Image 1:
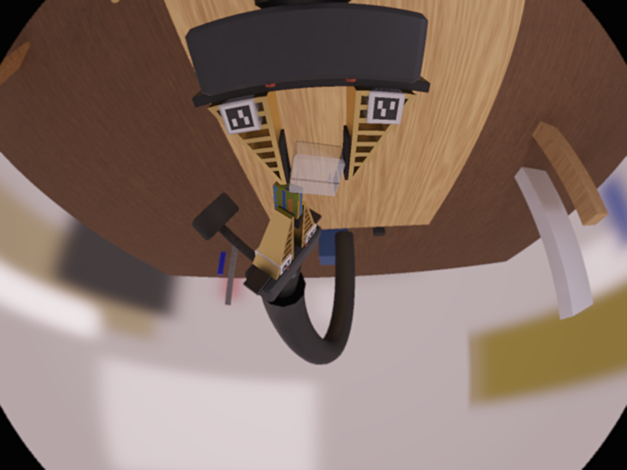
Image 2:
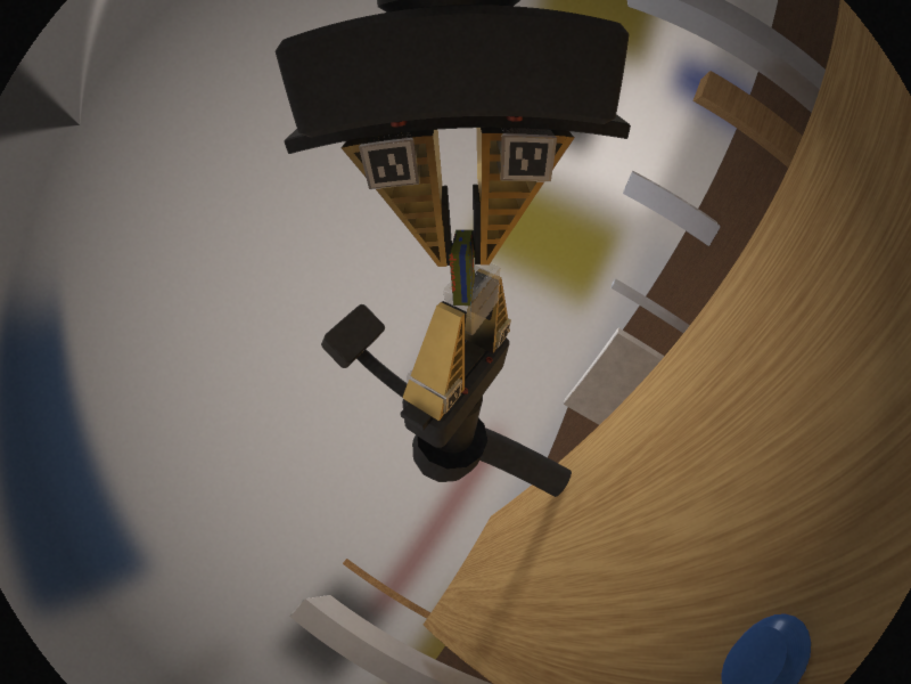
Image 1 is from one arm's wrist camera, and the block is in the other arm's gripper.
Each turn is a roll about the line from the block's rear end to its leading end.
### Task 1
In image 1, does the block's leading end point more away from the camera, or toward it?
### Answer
toward
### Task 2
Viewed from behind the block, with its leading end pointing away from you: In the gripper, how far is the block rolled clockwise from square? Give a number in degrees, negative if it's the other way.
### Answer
+7
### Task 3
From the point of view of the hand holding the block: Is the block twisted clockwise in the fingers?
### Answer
yes
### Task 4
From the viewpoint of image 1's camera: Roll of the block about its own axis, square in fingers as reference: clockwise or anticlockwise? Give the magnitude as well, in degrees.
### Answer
7 degrees anticlockwise
